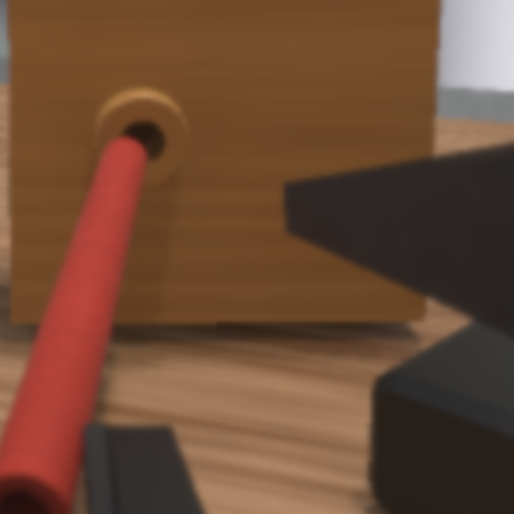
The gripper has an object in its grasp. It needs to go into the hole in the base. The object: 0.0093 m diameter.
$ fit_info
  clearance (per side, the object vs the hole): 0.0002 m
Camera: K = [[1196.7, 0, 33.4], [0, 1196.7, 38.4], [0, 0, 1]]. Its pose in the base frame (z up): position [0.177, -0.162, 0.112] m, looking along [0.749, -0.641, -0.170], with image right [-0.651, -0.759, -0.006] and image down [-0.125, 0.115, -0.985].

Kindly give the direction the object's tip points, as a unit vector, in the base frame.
[0.65, -0.76, -0.01]
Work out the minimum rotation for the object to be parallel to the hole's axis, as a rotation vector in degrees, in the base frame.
[0, 0, 9]
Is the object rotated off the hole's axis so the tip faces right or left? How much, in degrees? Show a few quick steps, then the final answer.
Tip at [124, 160]
50 mm back along its center line: [101, 238]
If it were straight, that would be at [147, 242]
The difference has a component of 42.2 px left
At about 6.07 px/mm, that's 42.2 / 6.07 = 7.0 mm
Its tail end leans asin(7.0 / 50) = 8° that way, so its tip points right
=> right, 8°
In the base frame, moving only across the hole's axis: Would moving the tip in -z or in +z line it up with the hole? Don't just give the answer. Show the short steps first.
Move right ≈ 4.7 mm, along [-0.62, -0.72, 0.30]
Move away from the camera ≈ -1.5 mm, along [-0.19, -0.23, -0.96]
z: 4.7 × 0.3 + -1.5 × -0.96 = 2.8 mm
=> +z
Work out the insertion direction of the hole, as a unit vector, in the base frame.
[0.76, -0.65, 0.00]
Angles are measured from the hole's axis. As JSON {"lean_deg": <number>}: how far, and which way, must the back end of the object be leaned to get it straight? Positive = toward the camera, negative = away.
{"lean_deg": -3}
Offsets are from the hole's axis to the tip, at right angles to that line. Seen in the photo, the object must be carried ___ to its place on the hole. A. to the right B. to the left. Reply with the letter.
A
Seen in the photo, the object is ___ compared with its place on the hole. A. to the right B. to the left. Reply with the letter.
B
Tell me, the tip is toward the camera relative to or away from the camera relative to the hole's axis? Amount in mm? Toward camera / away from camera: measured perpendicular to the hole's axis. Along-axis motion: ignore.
away, 1.5 mm
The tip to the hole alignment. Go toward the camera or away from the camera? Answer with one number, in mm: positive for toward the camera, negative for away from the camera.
1.5
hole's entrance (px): [142, 142]
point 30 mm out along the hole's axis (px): [157, 183]
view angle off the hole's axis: 16°
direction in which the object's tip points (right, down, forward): [0.15, -0.16, 0.98]
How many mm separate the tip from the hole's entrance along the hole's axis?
Can't tell exactly from this far: about 0 to 15 mm. A closer look would settle it.
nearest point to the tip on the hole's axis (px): [144, 146]
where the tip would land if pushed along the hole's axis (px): [123, 155]
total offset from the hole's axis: 4.9 mm
